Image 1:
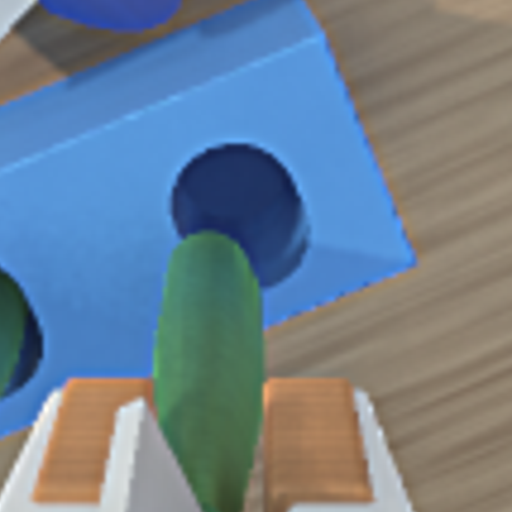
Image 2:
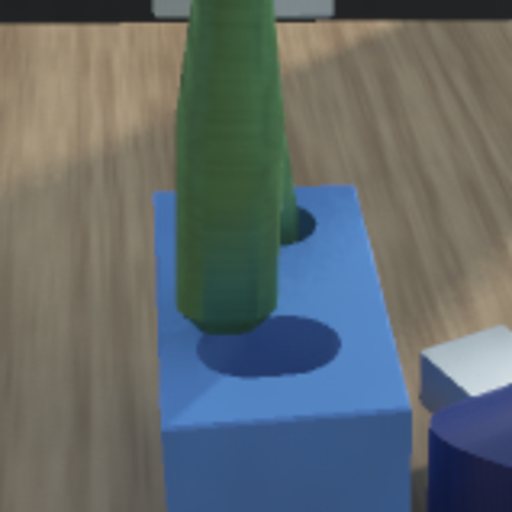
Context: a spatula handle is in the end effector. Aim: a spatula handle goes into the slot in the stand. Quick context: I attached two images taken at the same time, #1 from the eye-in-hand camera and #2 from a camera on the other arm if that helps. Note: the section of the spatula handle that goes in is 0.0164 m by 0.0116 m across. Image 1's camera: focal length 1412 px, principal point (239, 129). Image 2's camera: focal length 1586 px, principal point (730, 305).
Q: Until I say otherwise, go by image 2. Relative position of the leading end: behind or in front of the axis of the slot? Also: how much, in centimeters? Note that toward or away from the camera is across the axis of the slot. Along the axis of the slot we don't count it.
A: Behind, 0.65 cm

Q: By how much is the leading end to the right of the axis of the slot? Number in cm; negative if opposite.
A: -0.67

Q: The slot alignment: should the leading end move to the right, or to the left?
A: Right

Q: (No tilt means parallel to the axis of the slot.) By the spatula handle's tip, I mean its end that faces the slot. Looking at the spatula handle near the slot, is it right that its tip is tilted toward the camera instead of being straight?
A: Yes

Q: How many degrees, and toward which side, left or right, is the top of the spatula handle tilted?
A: 3 degrees, right

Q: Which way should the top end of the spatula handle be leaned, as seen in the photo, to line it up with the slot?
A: Left
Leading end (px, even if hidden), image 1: (215, 276)
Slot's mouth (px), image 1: (240, 219)
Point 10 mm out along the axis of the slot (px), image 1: (245, 241)
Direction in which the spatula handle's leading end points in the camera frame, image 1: [0.00, -0.22, 0.98]
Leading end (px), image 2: (226, 324)
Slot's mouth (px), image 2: (269, 345)
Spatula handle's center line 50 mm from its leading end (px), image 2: (232, 43)
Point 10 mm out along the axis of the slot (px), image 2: (267, 294)
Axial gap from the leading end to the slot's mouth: 0.05 cm
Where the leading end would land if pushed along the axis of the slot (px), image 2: (226, 327)
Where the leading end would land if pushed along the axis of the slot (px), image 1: (215, 275)
